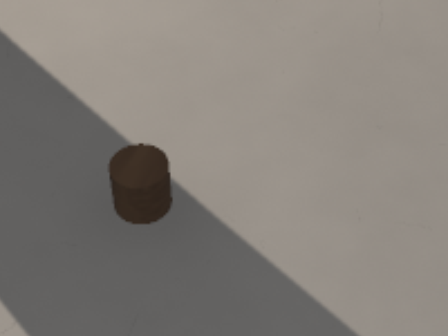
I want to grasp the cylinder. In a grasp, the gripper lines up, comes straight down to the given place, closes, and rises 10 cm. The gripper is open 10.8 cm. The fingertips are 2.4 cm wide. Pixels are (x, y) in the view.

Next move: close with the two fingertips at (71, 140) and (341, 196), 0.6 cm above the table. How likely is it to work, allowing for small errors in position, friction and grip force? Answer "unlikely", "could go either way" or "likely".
unlikely
